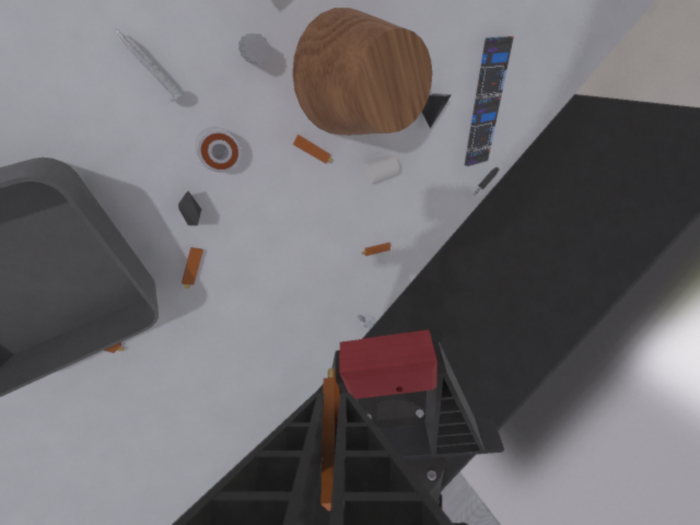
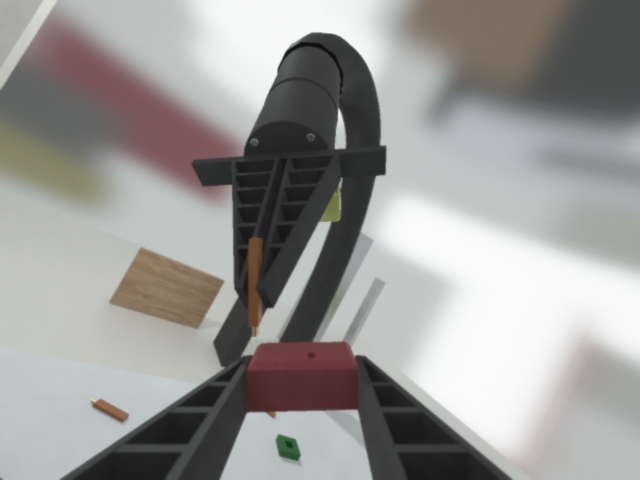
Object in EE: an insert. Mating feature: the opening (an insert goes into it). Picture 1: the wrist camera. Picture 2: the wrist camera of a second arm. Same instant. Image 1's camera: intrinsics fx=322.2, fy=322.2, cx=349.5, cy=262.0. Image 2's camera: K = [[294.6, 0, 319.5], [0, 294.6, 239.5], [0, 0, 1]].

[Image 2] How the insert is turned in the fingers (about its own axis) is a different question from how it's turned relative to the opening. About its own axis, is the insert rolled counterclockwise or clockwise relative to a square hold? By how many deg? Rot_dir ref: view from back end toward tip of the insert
Unclear from this view: probably between 13.0° clockwise and 28.0° counterclockwise. I'd look again from closer, or from another side.
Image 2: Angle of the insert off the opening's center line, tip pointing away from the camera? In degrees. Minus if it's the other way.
0.3
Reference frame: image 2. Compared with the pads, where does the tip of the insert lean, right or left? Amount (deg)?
Left, 2.5°
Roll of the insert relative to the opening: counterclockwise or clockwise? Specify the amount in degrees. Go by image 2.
Hard to tell from this view: probably between 35.0° clockwise and 6.0° counterclockwise. I'd look again from closer, or from another side.
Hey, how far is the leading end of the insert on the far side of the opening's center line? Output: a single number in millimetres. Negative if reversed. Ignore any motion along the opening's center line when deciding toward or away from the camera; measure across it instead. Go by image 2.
23
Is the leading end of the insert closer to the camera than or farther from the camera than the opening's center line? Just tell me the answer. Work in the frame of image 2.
Farther
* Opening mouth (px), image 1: (399, 389)
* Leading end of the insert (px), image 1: (331, 371)
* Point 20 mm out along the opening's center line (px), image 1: (407, 443)
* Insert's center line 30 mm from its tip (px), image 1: (331, 464)
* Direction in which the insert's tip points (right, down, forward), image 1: [-0.04, -0.68, 0.73]
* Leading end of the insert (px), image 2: (255, 335)
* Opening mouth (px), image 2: (311, 355)
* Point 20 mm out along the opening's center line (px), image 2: (312, 298)
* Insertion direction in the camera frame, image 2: [0.00, 1.00, 0.02]
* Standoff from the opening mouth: 0 mm
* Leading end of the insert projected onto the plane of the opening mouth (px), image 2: (255, 335)
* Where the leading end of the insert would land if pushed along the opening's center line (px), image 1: (331, 370)
